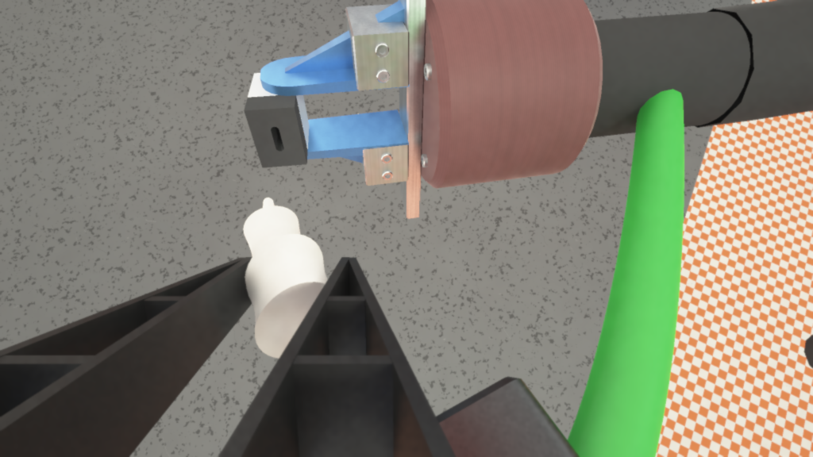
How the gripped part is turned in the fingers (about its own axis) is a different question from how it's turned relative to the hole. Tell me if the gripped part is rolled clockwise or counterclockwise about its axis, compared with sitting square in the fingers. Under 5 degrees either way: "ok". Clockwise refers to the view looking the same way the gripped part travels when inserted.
Clockwise
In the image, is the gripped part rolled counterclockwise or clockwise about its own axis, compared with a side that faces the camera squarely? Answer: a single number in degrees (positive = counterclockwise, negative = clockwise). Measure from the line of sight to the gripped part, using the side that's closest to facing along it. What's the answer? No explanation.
-16
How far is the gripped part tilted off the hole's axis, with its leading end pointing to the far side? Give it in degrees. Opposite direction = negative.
7
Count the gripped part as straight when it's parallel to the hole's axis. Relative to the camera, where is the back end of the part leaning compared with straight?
Toward the camera
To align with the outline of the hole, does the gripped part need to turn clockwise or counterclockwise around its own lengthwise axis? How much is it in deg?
Counterclockwise, 18 degrees
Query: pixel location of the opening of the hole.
(277, 139)
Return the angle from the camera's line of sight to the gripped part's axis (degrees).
39 degrees
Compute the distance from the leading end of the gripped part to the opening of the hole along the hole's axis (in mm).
33.4 mm
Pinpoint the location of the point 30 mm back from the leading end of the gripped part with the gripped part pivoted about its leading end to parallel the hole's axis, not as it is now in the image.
(252, 305)
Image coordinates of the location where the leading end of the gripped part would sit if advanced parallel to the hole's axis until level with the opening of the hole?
(277, 139)
